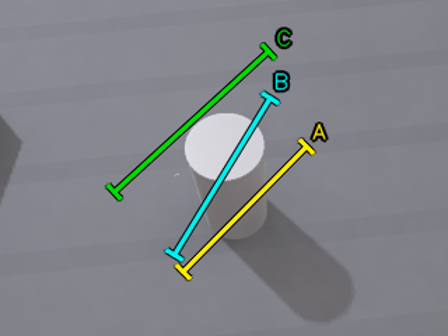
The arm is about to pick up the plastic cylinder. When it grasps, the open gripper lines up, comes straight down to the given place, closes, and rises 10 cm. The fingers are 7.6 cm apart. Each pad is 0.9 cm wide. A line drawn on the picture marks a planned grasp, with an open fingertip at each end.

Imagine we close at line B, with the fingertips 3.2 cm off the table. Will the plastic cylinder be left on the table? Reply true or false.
false
